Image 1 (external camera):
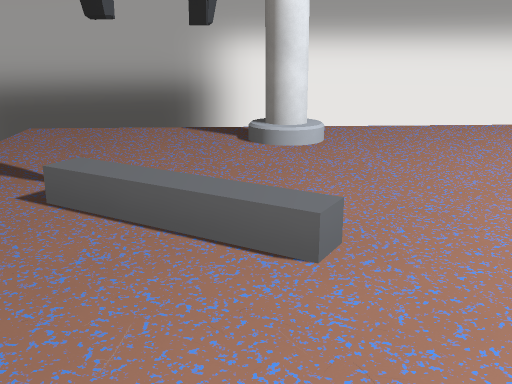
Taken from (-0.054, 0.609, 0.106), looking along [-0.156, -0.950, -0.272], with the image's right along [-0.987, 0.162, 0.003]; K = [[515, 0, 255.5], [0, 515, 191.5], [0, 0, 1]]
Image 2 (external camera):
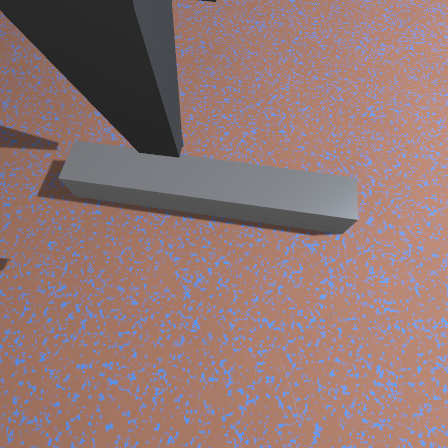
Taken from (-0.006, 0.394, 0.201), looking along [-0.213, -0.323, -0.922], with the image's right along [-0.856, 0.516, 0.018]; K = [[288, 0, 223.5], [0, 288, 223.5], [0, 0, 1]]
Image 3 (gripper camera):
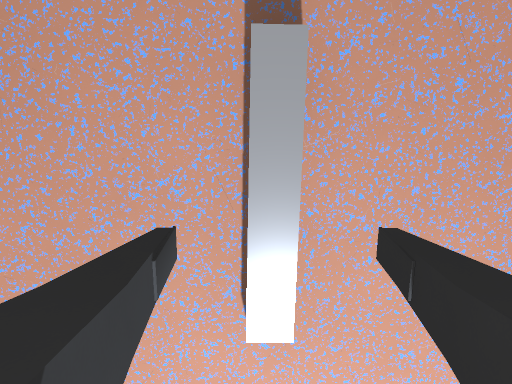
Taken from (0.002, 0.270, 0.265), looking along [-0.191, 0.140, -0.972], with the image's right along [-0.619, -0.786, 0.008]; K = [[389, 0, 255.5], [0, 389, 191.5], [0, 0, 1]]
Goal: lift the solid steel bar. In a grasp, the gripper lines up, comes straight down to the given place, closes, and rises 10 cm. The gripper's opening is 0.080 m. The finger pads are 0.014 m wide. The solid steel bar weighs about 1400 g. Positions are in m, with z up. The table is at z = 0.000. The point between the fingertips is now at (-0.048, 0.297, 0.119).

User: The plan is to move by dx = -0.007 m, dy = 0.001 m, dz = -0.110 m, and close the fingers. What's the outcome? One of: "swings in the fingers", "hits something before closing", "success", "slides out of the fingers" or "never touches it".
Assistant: success

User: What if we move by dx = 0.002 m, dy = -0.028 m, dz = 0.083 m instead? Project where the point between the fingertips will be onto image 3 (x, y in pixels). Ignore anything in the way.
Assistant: (421, 311)

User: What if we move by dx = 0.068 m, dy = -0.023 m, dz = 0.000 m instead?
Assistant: (212, 62)

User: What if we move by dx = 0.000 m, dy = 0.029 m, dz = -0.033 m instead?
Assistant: (225, 252)

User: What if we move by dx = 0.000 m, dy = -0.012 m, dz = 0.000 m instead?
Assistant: (301, 224)

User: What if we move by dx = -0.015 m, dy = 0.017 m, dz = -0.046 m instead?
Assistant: (262, 251)

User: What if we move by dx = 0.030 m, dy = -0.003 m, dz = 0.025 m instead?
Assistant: (231, 197)

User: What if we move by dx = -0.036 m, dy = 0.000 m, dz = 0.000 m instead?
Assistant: (330, 307)

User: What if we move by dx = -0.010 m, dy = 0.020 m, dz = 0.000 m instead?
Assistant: (252, 289)
